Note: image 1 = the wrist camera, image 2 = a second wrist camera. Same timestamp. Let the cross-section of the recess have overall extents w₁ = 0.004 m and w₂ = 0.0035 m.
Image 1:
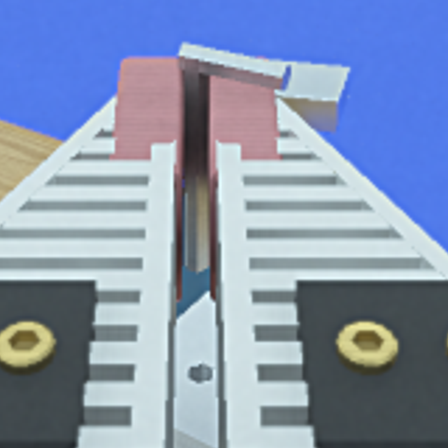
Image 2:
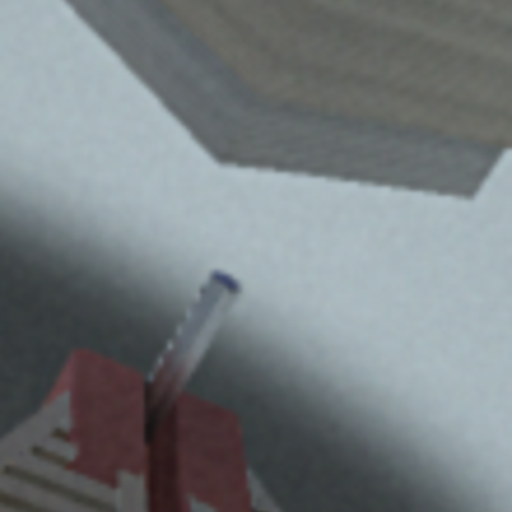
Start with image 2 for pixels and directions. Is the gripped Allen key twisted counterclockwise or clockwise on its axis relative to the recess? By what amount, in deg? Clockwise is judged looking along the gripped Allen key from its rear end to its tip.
Hard to tell from this view: probably between 3 degrees counterclockwise and 42 degrees counterclockwise. I'd look again from closer, or from another side.
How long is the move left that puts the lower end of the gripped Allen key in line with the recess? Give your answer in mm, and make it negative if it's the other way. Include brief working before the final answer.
Tip at (226, 279), recess at (324, 112)
Gap along the axis ≈ 18.0 mm
Pushed straight in, it lands at (327, 113)
Its miss has a component of 2.5 px right
Scale that way ≈ 12.19 px/mm
Offset = 2.5 / 12.19 = 0.2 mm
So: 0.2
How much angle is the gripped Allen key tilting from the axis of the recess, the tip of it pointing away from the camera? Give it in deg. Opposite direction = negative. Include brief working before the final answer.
Tip at (226, 279)
10 mm back along its center line: (174, 368)
If it were straight, that would be at (176, 363)
The difference has a component of 5.3 px toward the camera
At about 5.49 px/mm, that's 5.3 / 5.49 = 1.0 mm
Its rear end leans asin(1.0 / 10) = 6° that way, so its tip points away from the camera
So: 6
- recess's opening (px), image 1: (200, 372)
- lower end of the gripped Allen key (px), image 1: (196, 265)
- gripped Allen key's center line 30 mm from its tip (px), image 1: (196, 64)
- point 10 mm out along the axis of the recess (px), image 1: (199, 314)
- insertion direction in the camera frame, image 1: [0.02, 0.88, 0.48]
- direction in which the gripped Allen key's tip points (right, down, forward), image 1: [0.00, 0.83, 0.56]
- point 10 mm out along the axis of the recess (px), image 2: (267, 207)
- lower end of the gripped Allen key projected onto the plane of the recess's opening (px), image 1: (198, 372)
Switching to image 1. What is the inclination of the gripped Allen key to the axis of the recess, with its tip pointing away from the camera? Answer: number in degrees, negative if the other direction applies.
6
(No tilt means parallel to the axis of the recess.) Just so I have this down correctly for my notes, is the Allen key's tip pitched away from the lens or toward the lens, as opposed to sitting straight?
Away
